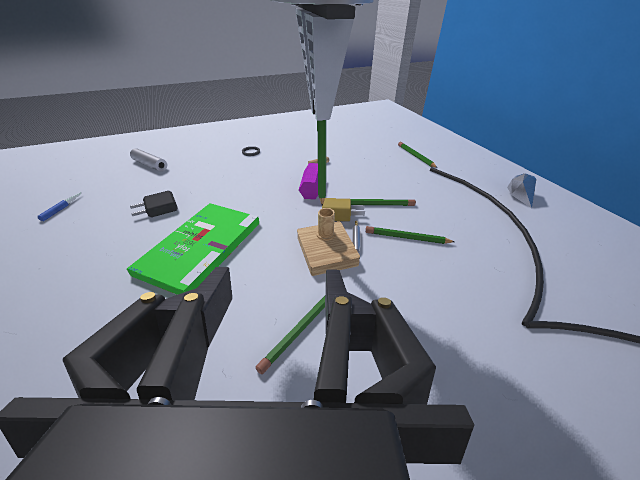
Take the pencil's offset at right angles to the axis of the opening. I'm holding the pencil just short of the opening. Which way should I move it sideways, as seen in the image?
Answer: Right.

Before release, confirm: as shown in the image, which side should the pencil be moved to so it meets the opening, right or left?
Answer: Right

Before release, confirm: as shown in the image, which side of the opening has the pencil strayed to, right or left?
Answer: Left
